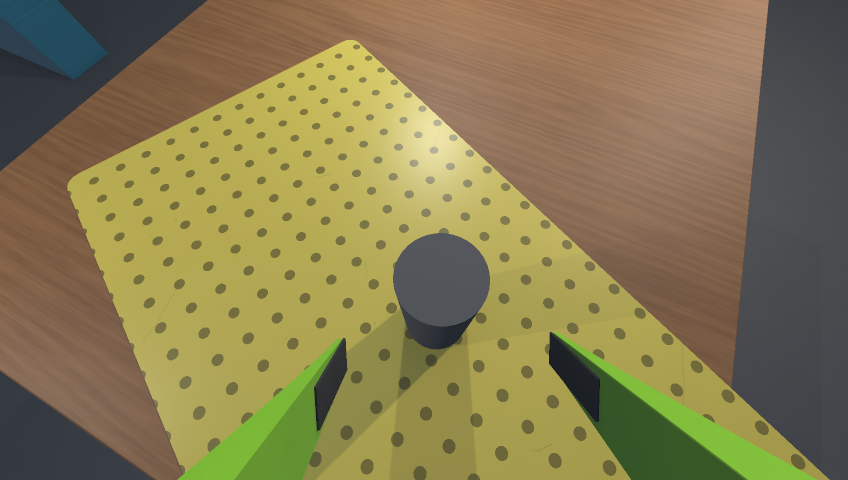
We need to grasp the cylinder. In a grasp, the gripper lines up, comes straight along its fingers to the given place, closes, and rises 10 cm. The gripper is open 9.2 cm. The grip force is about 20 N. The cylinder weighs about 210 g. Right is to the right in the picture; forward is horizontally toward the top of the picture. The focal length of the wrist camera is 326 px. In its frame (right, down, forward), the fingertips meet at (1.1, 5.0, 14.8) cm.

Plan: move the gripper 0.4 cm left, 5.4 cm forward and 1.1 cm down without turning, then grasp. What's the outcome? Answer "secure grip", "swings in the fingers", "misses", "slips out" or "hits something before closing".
secure grip
